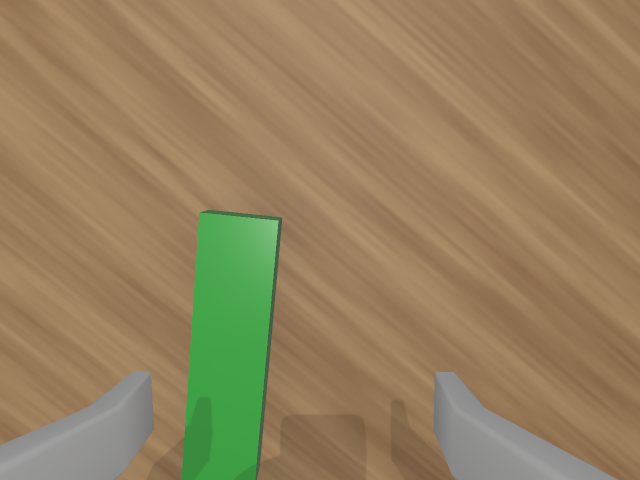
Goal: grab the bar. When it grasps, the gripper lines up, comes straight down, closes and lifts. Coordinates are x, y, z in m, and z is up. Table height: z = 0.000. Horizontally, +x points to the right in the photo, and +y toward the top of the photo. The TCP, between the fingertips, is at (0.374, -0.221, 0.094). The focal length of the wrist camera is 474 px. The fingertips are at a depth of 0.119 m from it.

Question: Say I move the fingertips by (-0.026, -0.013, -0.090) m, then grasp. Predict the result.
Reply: It's held firmly, and lifts cleanly.

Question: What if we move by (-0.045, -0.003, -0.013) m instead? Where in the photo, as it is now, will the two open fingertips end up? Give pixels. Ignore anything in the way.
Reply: (13, 390) and (263, 390)

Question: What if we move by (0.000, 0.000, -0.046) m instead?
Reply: (201, 339) and (405, 339)

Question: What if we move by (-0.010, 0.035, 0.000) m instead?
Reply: (104, 265) and (396, 264)

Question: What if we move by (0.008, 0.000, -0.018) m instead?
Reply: (203, 372) and (448, 372)

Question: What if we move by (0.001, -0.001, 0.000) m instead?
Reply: (158, 404) and (439, 405)

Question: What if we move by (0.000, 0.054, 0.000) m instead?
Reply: (141, 189) and (441, 187)
